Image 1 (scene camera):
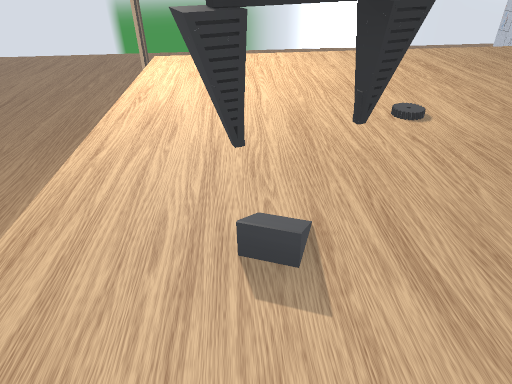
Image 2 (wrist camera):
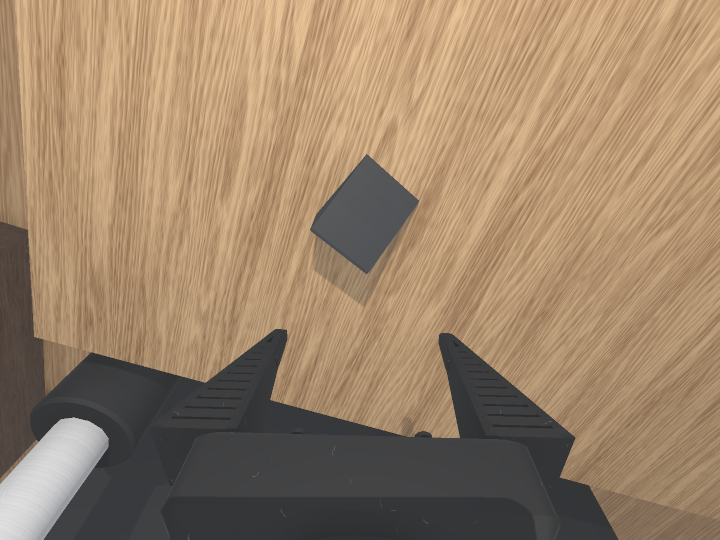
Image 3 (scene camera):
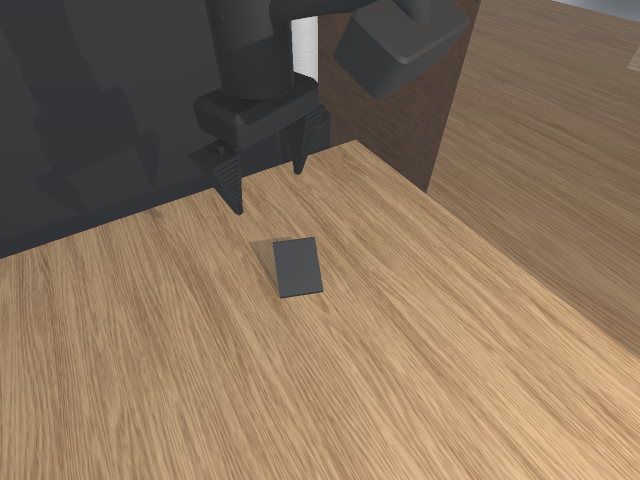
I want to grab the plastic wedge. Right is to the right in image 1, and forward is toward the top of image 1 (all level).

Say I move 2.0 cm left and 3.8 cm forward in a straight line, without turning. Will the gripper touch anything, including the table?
No
